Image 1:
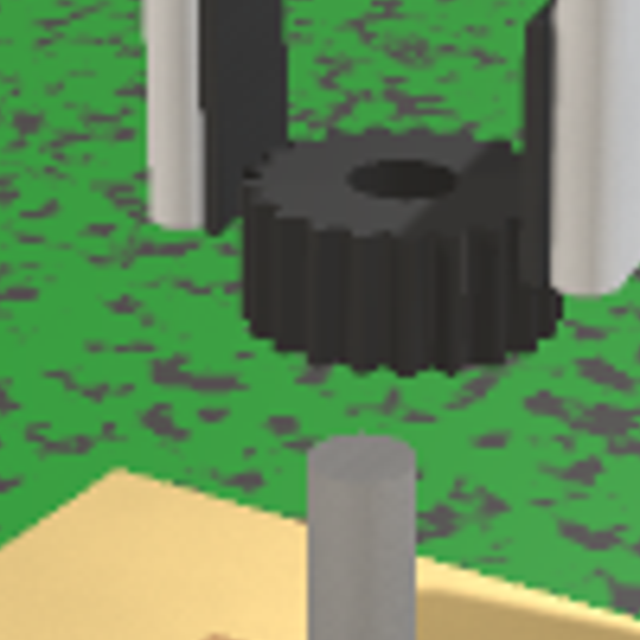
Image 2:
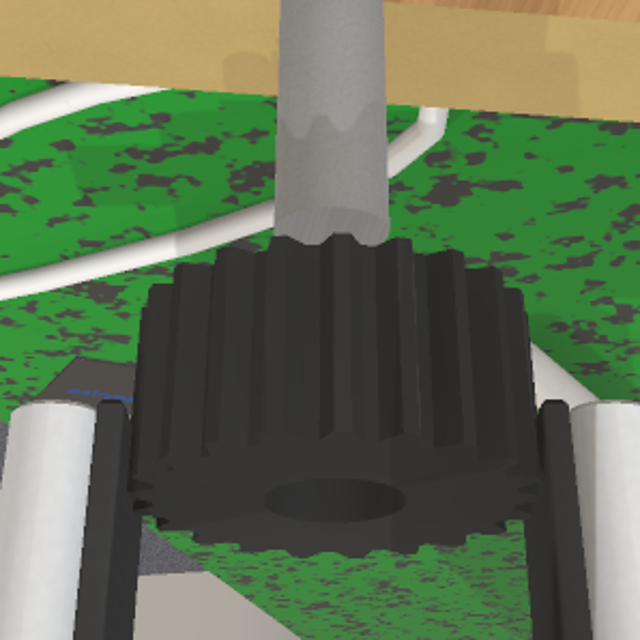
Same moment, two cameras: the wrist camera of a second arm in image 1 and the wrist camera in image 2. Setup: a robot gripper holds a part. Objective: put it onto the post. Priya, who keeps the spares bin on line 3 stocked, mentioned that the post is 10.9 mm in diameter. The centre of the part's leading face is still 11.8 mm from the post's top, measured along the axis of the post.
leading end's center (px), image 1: (401, 312)
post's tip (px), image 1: (362, 458)
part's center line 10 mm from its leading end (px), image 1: (402, 220)
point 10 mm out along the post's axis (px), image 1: (362, 366)
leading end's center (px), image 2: (334, 318)
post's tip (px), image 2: (331, 231)
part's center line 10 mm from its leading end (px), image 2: (334, 443)
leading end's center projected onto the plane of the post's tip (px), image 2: (334, 186)
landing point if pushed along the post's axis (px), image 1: (400, 418)
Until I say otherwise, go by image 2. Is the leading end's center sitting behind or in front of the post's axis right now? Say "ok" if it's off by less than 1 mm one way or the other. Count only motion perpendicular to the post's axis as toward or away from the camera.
in front
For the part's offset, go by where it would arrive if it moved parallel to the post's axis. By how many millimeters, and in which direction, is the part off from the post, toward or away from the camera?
9.7 mm toward the camera
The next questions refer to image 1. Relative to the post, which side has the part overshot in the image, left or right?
Right
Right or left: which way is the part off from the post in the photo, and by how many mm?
Right, 3.9 mm
